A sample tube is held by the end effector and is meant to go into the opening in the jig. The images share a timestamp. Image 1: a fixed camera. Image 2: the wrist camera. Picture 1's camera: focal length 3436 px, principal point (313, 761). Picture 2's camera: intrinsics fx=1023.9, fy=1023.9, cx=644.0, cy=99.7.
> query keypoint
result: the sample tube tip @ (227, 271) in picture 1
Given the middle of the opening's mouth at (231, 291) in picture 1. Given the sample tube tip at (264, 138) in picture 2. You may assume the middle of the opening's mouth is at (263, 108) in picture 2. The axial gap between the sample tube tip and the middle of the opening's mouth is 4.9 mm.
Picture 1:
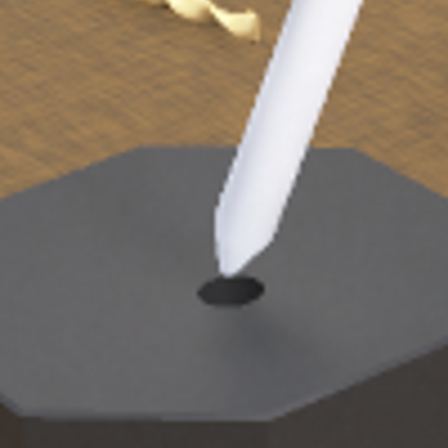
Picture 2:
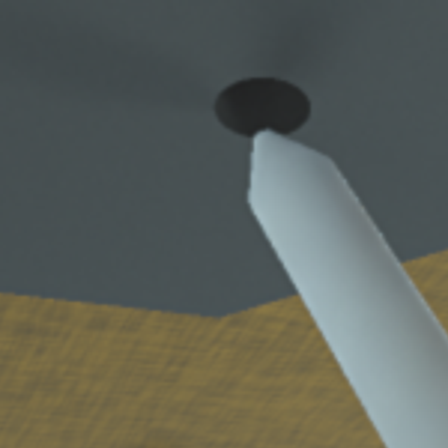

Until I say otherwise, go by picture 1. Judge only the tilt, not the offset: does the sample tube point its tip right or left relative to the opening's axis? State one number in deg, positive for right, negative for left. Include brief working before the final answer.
Tip at (227, 271)
50 mm back along its center line: (305, 58)
If it were straight, that would be at (204, 35)
The difference has a component of 98.9 px right
At about 5.31 px/mm, that's 98.9 / 5.31 = 18.6 mm
Its tail end leans asin(18.6 / 50) = 22° that way, so its tip points left
Final answer: -22
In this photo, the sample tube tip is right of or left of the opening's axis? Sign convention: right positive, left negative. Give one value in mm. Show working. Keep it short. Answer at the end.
Tip at (227, 271), opening at (231, 291)
Gap along the axis ≈ 4.9 mm
Pushed straight in, it lands at (229, 293)
Its miss has a component of 2.3 px left
Scale that way ≈ 5.05 px/mm
Offset = 2.3 / 5.05 = 0.5 mm
Final answer: -0.5
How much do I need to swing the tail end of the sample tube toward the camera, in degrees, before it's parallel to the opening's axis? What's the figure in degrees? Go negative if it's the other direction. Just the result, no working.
-7
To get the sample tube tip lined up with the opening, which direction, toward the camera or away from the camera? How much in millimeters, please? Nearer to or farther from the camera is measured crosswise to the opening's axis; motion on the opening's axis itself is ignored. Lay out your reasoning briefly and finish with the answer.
Picture 1: tip at (227, 271), opening at (231, 291)
Picture 2: tip at (264, 138), opening at (263, 108)
Let g be the gap along the axis, d the offset away from picture 1's camera, and s the offset to the right in picture 1
s ≈ -0.5 mm
In picture 1 it looks 3.8 mm out along the axis: 0.88 g + 0.47 d = 3.8
In picture 2 it looks 4.3 mm out along the axis: 0.74 g - 0.52 d - 0.43 s = 4.3
Solving: g = 4.8 mm, d = -1.0 mm
Final answer: away, 1.0 mm
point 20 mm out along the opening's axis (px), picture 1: (222, 200)
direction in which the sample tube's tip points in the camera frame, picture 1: [-0.31, 0.71, 0.63]
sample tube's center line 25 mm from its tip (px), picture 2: (336, 256)
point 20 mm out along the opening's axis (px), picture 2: (260, 220)
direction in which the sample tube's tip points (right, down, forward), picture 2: [-0.58, -0.58, 0.57]
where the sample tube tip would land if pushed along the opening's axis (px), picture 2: (265, 113)
